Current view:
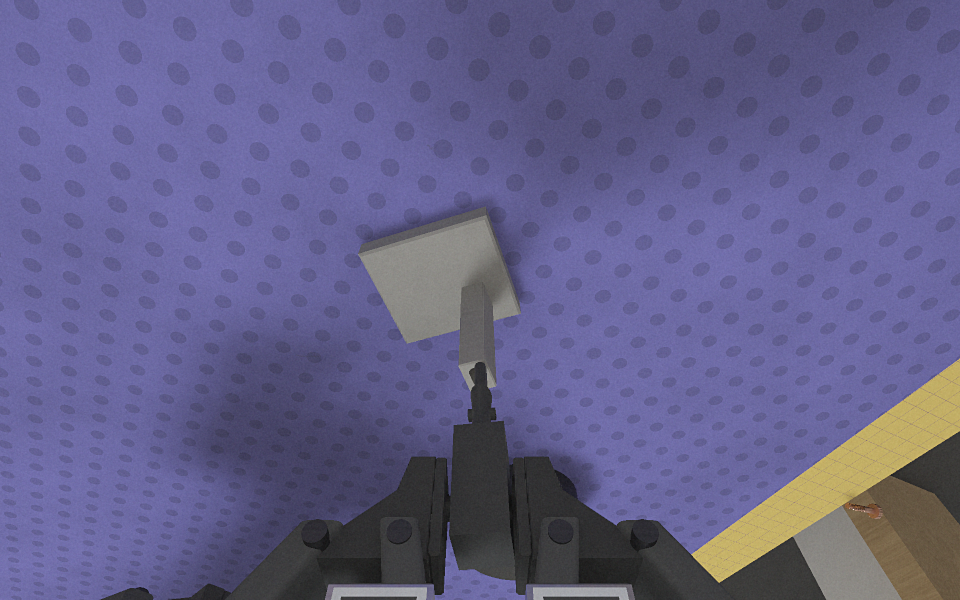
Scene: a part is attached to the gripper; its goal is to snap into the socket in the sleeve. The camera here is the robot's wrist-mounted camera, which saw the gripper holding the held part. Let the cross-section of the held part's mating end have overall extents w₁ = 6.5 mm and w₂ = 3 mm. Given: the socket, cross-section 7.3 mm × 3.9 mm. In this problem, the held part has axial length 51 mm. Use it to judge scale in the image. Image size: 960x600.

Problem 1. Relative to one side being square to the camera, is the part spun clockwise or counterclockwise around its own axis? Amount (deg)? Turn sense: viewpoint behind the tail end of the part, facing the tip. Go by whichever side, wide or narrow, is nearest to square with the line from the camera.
6 degrees counterclockwise

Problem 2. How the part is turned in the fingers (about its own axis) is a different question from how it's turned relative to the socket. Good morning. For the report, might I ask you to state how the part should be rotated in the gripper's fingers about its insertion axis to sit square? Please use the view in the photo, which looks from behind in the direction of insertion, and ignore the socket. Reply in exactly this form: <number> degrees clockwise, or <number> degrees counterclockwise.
7 degrees clockwise

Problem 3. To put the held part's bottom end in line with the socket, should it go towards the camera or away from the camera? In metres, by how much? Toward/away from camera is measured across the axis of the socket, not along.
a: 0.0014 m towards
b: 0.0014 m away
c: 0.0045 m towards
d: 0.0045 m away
d

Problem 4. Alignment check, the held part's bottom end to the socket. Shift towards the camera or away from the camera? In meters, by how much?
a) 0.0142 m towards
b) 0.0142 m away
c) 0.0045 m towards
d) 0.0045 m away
d

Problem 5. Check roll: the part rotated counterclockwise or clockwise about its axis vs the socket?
Clockwise

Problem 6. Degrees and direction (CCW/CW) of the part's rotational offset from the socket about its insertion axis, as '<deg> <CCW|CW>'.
11 CW

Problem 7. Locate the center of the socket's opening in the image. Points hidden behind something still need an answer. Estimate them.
[477, 376]

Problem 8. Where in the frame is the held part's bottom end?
[480, 370]

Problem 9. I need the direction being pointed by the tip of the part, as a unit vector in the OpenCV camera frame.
[-0.01, -0.59, 0.81]

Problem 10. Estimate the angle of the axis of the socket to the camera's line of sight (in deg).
44

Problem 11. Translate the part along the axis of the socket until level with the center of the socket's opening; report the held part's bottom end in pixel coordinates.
[480, 364]
